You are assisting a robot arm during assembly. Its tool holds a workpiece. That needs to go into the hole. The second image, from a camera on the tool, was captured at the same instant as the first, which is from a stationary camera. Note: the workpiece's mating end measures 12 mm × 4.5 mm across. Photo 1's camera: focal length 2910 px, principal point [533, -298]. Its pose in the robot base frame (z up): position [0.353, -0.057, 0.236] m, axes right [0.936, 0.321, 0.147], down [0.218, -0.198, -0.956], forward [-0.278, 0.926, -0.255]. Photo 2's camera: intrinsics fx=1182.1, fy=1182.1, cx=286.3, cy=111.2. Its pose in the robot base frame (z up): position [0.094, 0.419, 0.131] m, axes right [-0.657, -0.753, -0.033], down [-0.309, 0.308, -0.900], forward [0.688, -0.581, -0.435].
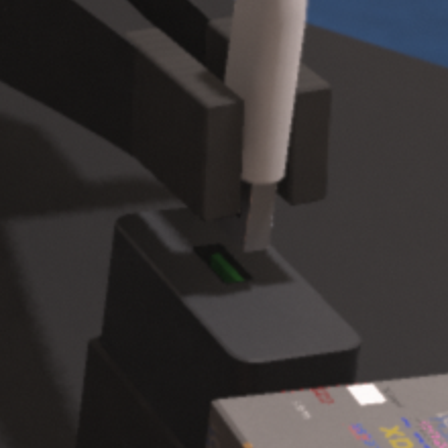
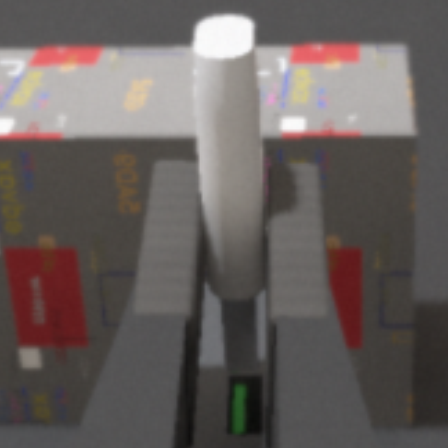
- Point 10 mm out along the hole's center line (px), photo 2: [241, 344]
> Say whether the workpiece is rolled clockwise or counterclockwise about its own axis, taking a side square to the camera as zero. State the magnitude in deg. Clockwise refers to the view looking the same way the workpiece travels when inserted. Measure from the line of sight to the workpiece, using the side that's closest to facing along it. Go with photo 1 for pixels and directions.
Counterclockwise, 29°
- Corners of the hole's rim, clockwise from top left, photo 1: [193, 247], [221, 244], [254, 279], [225, 283]
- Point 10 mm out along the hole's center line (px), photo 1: [230, 206]
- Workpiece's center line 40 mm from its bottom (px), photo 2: [226, 80]
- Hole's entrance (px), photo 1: [223, 263]
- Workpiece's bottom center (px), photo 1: [239, 235]
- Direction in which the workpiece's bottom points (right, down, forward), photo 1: [-0.15, 0.96, 0.25]
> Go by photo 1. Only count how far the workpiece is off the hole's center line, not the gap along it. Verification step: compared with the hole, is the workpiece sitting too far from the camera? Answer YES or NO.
NO
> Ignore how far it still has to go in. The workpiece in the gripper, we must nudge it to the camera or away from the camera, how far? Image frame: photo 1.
Away from the camera, 3 mm.
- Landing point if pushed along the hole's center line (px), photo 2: [245, 385]
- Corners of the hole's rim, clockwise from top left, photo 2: [228, 375], [263, 374], [263, 433], [225, 435]
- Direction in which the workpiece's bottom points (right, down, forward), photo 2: [0.03, 0.90, 0.43]
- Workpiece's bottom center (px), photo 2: [242, 344]
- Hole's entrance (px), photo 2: [245, 403]
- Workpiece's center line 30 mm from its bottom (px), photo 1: [263, 60]
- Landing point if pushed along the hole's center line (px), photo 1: [234, 274]
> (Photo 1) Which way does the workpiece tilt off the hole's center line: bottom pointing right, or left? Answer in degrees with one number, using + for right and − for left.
0
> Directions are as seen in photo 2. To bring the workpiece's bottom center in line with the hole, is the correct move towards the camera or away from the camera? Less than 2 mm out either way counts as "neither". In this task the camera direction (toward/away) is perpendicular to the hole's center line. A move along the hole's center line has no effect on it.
Towards
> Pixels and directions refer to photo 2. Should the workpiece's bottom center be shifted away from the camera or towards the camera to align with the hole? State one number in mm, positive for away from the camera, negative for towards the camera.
-4
